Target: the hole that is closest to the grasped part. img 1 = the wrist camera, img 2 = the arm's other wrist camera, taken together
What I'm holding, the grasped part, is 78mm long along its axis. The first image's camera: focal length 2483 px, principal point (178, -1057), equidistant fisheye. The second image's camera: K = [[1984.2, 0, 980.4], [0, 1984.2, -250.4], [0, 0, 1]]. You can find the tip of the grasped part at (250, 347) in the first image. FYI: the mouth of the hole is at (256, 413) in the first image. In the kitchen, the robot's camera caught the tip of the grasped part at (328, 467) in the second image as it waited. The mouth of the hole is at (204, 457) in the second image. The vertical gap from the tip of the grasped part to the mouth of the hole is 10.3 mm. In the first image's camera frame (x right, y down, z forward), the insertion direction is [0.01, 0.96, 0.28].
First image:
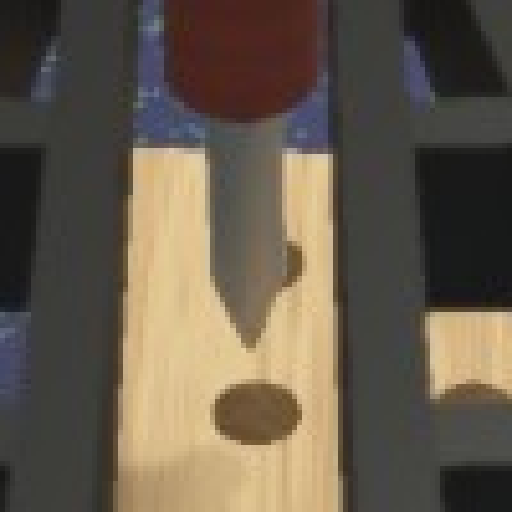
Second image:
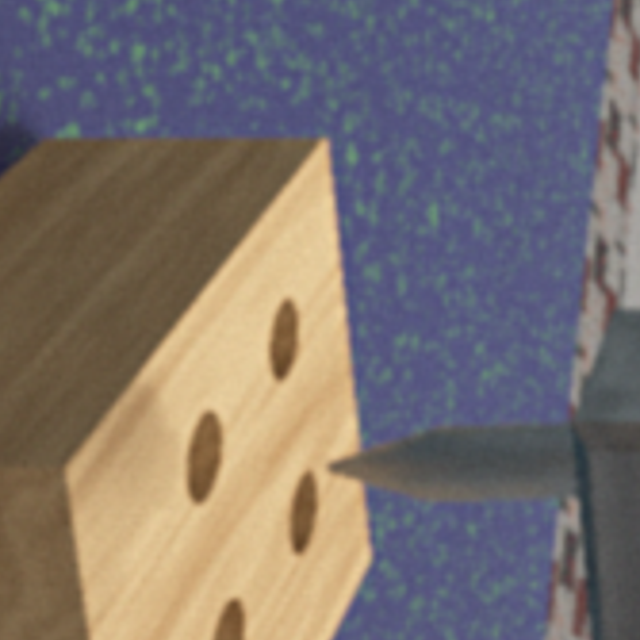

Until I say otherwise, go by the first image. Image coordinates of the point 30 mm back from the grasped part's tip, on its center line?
(242, 53)

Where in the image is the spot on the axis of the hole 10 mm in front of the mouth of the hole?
(257, 331)

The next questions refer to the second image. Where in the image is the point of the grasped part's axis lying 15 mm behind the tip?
(526, 461)

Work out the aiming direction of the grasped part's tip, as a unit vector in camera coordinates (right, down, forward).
[-1.00, 0.03, 0.01]

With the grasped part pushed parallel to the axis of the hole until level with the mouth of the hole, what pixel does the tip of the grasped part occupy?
(194, 466)

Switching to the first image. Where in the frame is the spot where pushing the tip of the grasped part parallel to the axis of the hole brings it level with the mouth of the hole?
(249, 430)

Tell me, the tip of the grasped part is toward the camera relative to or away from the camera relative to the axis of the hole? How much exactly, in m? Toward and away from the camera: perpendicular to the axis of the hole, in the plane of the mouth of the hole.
Toward, 0.0019 m

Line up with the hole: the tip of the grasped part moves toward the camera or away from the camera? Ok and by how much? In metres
Away, 0.0019 m

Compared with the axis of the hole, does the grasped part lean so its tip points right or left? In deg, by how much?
Right, 1.2°

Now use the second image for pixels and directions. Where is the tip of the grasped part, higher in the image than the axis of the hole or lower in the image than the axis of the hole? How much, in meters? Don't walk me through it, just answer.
Lower, 0.0007 m

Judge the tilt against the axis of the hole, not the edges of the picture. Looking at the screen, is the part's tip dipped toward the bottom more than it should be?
Yes

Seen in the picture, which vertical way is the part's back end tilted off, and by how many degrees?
Up, 1.8°
